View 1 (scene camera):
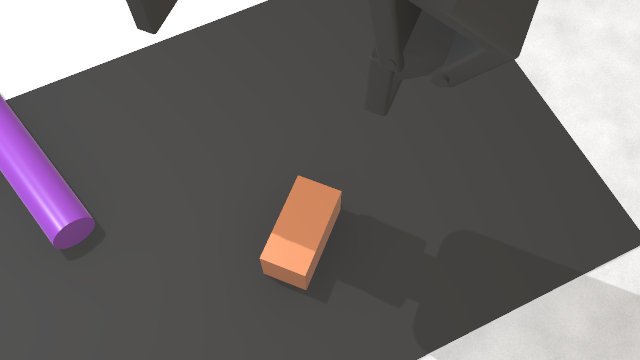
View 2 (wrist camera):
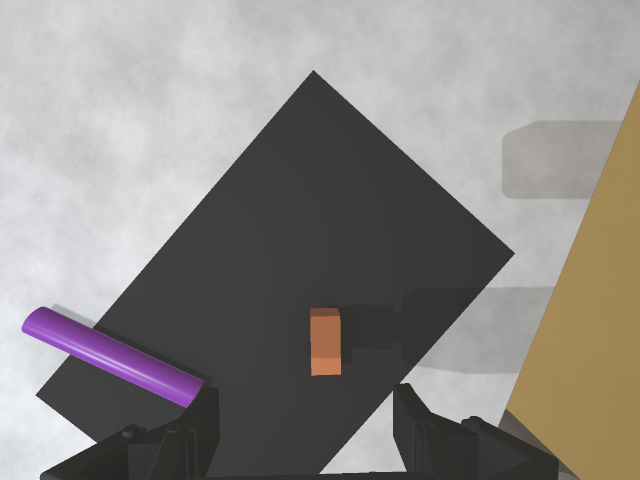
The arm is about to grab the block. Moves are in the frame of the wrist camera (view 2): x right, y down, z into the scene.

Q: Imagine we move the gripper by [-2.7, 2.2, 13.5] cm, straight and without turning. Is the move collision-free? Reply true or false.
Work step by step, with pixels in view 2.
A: Path of the gripper's tip: [306, 412] to [281, 356]
Height above the table: 14.2 cm to 0.8 cm
After 12.3 cm, a finger hits the block at [332, 374].
Answer: false

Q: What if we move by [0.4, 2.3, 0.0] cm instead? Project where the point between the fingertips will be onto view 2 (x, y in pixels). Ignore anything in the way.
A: [317, 465]

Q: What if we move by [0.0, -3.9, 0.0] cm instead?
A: [306, 321]

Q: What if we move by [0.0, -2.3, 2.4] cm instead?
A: [308, 342]

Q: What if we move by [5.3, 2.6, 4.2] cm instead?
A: [404, 421]
